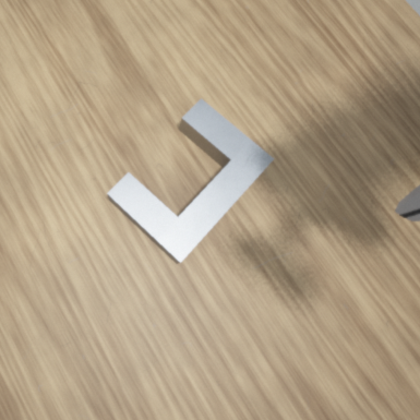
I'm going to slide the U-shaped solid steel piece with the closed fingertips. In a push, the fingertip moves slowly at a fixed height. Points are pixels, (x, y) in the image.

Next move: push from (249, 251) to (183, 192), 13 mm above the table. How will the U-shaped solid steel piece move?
It slides, and turns clockwise by about 20° (seen from above).
